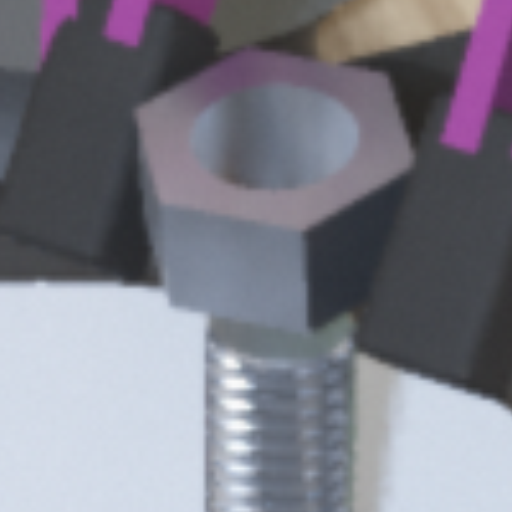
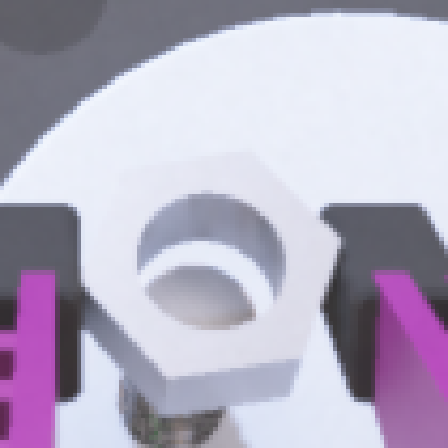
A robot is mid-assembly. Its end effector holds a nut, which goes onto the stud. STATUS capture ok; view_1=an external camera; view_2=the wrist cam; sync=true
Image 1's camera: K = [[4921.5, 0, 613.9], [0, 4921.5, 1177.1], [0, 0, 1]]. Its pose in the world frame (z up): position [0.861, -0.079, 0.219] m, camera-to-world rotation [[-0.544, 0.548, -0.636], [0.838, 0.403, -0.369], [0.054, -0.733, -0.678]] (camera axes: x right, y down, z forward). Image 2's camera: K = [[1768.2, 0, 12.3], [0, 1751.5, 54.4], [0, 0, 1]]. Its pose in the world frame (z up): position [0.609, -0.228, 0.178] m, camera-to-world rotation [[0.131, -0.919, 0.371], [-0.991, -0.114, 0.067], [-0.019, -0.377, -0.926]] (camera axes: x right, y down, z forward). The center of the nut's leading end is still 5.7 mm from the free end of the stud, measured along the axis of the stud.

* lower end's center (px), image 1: x=281, y=245
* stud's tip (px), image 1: x=281, y=322
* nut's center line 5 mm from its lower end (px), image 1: x=277, y=182
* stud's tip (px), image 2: x=195, y=322
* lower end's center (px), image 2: x=202, y=305
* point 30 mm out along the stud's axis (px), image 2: x=233, y=208
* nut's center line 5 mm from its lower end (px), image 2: x=207, y=279
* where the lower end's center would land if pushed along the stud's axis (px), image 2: x=196, y=323
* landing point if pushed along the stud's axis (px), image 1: x=280, y=321
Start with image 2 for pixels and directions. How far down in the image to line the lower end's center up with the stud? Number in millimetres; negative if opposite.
0
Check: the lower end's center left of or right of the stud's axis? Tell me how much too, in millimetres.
0 mm
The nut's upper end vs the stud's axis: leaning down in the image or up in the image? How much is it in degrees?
8° up
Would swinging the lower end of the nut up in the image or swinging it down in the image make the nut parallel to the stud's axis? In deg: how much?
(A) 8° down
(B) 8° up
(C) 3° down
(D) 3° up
B
